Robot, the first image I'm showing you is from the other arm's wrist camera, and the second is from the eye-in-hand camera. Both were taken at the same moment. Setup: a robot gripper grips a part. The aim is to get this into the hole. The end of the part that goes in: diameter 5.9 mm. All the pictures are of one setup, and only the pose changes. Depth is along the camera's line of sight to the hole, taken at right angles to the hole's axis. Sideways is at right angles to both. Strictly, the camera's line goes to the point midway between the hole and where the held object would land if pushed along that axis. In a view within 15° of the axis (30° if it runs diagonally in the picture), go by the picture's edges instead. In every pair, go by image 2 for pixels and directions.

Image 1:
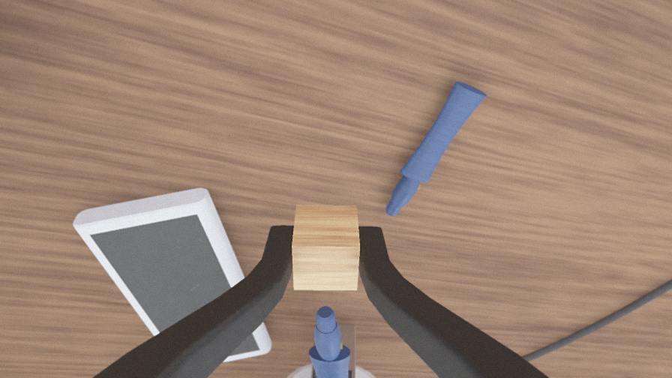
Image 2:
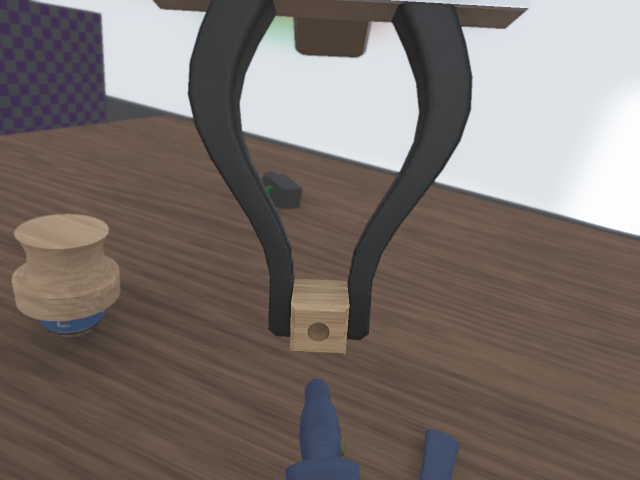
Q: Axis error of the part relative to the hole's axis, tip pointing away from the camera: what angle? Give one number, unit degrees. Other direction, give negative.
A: -3.0

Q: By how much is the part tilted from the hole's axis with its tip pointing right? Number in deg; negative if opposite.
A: -4.3

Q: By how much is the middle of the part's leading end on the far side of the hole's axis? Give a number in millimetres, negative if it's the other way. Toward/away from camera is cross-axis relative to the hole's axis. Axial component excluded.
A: 2

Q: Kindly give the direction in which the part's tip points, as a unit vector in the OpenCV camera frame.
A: [-0.07, -0.43, 0.90]

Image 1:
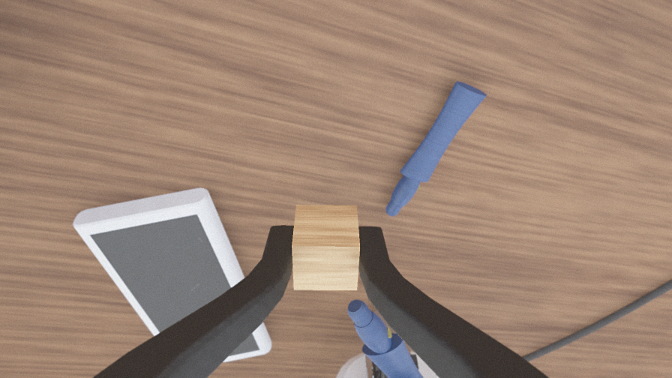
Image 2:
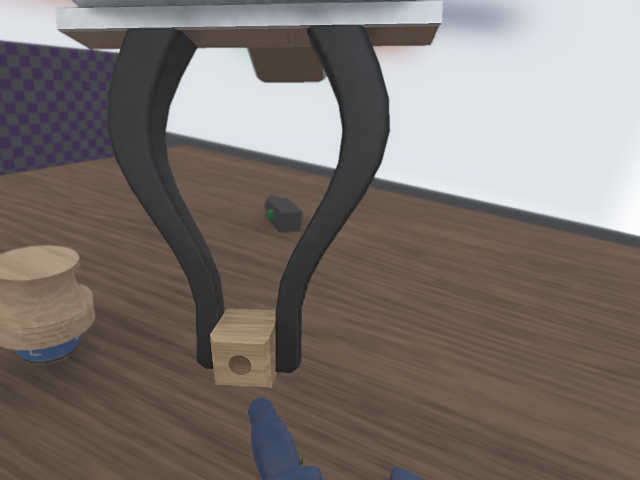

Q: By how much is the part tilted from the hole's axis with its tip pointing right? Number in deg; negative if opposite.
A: -25.6

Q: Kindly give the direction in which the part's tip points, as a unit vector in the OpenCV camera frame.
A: [-0.37, -0.35, 0.86]

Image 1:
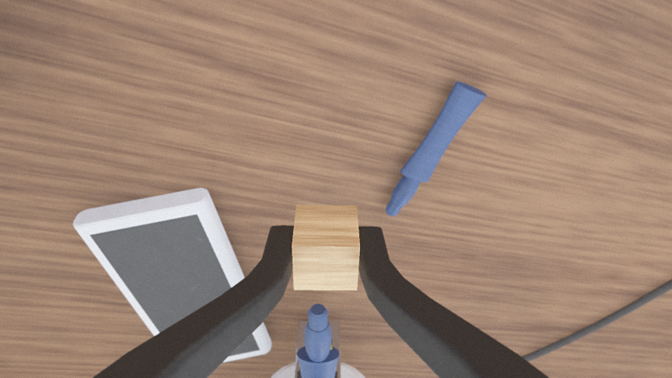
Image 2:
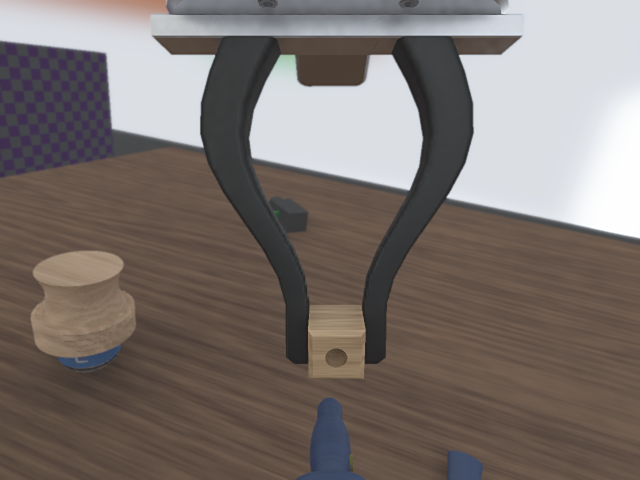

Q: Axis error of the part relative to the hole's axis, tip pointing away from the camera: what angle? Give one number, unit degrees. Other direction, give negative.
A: 0.0

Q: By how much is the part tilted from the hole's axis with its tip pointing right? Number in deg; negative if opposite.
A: 0.0

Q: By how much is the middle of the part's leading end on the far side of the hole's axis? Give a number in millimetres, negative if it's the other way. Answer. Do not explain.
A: 1

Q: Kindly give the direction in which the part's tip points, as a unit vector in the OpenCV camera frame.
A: [0.00, -0.33, 0.94]
